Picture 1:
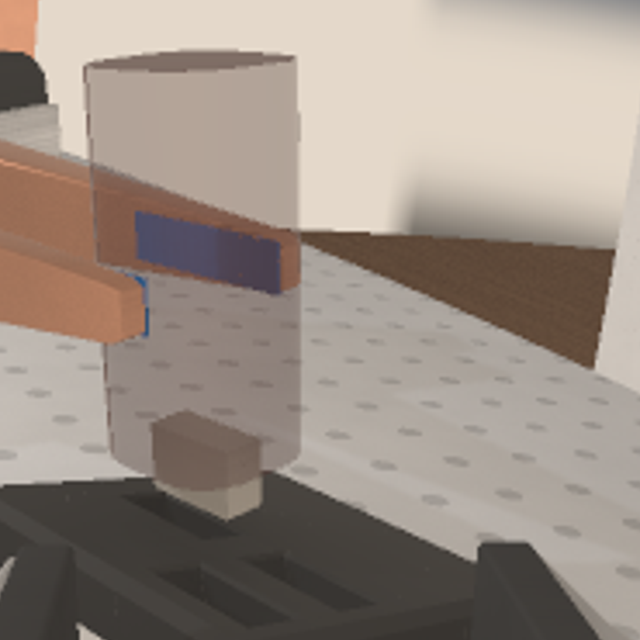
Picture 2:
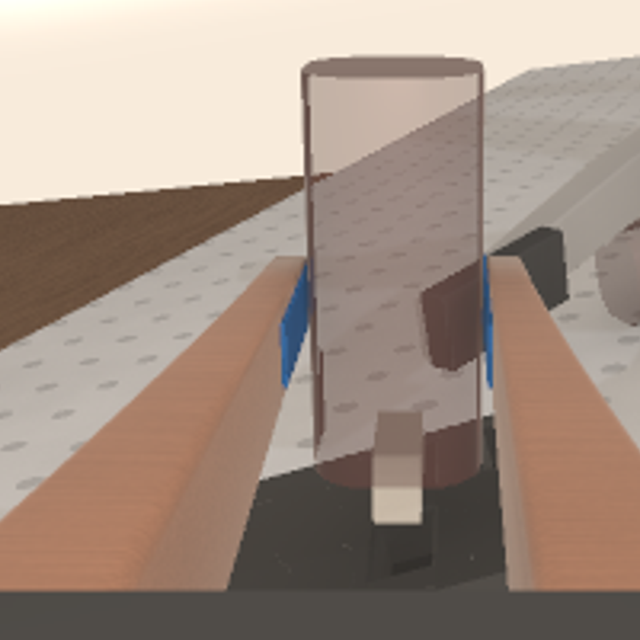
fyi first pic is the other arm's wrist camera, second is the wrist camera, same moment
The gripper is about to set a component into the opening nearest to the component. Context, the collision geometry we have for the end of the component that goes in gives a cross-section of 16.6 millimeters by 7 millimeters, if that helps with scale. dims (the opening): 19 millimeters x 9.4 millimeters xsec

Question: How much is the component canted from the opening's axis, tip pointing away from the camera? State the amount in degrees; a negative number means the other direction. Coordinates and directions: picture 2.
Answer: +5
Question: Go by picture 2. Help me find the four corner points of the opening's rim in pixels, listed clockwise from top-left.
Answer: (376,520), (433,505), (431,563), (368,580)
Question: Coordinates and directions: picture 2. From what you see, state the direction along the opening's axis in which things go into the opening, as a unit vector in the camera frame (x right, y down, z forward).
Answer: [0.29, 0.92, 0.25]
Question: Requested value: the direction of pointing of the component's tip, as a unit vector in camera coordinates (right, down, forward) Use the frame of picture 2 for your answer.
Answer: [0.00, 0.96, 0.29]
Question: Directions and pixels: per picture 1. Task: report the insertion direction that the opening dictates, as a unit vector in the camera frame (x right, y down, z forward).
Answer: [-0.20, 0.92, 0.34]
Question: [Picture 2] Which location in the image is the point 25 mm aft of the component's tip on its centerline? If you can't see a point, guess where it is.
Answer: (397,345)
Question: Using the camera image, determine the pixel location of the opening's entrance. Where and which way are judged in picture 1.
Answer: (183,514)
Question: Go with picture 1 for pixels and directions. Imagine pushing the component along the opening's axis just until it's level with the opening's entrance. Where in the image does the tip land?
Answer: (201,525)
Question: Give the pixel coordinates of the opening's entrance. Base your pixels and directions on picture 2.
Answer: (402,540)
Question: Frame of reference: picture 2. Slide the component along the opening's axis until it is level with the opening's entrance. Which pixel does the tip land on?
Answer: (408,524)
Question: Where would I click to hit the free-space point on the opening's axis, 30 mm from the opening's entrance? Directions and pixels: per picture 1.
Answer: (222,328)
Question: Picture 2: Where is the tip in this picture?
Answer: (399,498)
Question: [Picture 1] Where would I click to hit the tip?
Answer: (207,496)
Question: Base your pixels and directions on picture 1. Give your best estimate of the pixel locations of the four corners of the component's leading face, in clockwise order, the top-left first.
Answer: (157,488), (189,474), (259,505), (226,520)
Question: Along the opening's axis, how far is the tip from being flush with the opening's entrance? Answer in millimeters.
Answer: 4.7 mm
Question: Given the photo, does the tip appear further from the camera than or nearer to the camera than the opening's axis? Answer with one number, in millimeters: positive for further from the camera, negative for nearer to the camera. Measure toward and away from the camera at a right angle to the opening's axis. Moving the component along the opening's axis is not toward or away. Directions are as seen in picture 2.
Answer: +4.7
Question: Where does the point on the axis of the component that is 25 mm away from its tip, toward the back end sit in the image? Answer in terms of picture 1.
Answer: (201,342)
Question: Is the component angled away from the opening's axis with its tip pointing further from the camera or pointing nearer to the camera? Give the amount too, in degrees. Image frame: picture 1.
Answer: 11 degrees further
